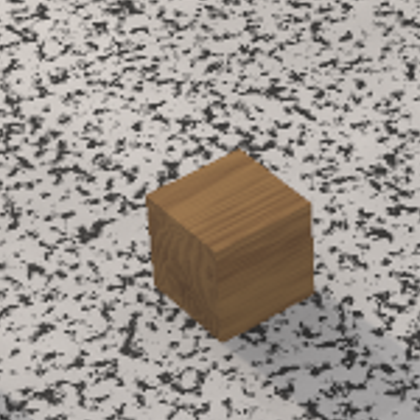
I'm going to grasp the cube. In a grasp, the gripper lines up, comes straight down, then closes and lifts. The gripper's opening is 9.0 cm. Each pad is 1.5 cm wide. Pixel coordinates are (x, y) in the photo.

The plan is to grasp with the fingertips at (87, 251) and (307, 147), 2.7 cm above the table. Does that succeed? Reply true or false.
true
